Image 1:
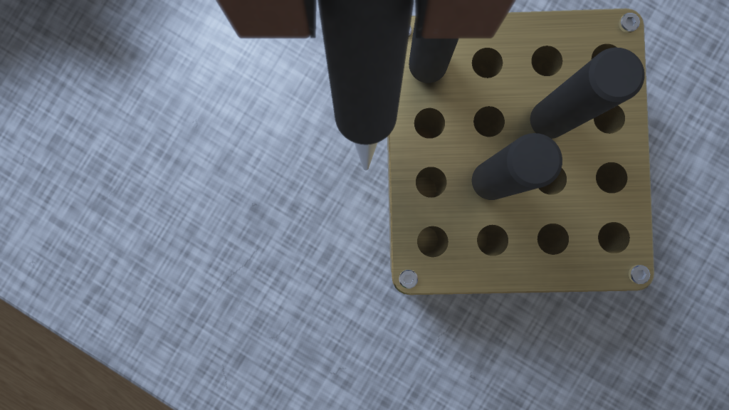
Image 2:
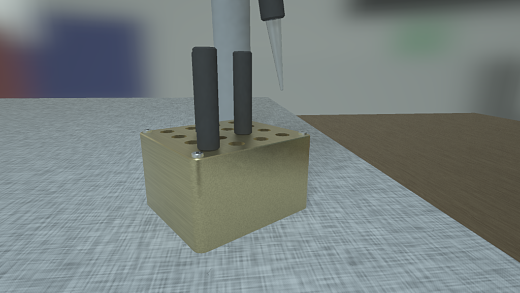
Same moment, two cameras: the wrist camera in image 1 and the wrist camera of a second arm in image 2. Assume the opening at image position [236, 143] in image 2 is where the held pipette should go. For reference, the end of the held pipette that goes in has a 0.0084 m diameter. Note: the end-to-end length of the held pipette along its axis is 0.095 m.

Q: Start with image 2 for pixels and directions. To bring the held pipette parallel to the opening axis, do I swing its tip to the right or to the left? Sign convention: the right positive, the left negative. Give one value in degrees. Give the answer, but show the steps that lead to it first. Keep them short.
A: Tip at (281, 90)
30 mm back along its center line: (275, 35)
If it were straight, that would be at (283, 35)
The difference has a component of 8.5 px to the left
At about 1.8 px/mm, that's 8.5 / 1.8 = 4.7 mm
Its back end leans asin(4.7 / 30) = 9° that way, so its tip points to the right
Final answer: -9
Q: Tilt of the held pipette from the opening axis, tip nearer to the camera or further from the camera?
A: further
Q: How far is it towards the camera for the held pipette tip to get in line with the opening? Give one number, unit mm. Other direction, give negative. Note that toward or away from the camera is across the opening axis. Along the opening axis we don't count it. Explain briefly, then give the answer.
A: Tip at (281, 90), opening at (236, 143)
Gap along the axis ≈ 33.7 mm
Pushed straight in, it lands at (280, 145)
Its miss has a component of 1.9 px nearer to the camera
Scale that way ≈ 0.41 px/mm
Offset = 1.9 / 0.41 = 4.6 mm
Final answer: -4.6
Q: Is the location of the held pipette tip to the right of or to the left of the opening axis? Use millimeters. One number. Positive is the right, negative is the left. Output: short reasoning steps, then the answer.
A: Tip at (281, 90), opening at (236, 143)
Gap along the axis ≈ 33.7 mm
Pushed straight in, it lands at (280, 145)
Its miss has a component of 43.9 px to the right
Scale that way ≈ 1.6 px/mm
Offset = 43.9 / 1.6 = 27.4 mm
Final answer: 27.4
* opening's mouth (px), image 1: (429, 123)
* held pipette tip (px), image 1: (365, 167)
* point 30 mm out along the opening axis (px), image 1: (437, 103)
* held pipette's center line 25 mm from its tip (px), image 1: (365, 137)
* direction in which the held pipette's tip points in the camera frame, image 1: [0.00, 0.21, 0.98]
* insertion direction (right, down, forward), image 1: [0.03, 0.04, 1.00]
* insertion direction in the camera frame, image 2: [-0.01, 0.96, 0.26]
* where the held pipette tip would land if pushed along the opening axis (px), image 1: (369, 178)
